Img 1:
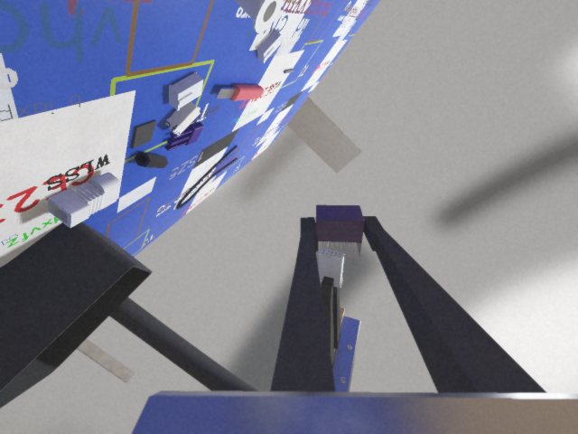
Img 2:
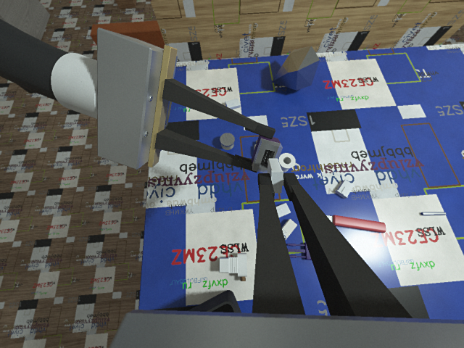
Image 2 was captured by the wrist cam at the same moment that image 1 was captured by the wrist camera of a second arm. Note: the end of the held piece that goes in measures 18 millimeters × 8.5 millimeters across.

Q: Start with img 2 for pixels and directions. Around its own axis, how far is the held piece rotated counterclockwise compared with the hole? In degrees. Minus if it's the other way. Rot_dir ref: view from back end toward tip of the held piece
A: 16
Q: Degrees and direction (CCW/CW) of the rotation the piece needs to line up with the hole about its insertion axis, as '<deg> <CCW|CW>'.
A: 16 CW
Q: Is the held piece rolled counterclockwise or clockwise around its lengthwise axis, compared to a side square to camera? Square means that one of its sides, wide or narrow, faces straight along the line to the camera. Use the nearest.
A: clockwise
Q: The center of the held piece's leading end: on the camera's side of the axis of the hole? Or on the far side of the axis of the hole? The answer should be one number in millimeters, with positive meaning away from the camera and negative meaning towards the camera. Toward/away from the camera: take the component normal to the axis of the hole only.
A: 5
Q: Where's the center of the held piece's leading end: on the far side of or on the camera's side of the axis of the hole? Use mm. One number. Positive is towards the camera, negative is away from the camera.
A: -5
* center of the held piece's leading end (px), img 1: [331, 253]
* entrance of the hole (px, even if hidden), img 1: [336, 247]
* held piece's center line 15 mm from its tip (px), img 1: [330, 268]
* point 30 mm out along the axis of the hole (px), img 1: [333, 278]
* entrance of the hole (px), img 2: [267, 159]
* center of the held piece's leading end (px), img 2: [272, 167]
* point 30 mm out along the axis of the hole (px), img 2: [271, 174]
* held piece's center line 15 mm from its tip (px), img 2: [274, 175]
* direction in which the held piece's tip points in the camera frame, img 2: [0.06, -0.47, 0.88]
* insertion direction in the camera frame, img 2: [0.05, -0.47, 0.88]
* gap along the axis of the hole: 9 mm
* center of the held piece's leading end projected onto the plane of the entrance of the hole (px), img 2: [270, 163]
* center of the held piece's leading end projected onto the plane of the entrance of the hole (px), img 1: [332, 243]
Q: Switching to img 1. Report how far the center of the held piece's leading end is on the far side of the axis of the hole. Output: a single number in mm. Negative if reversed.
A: 4
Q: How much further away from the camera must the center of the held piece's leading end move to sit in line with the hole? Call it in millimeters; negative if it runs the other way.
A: -4
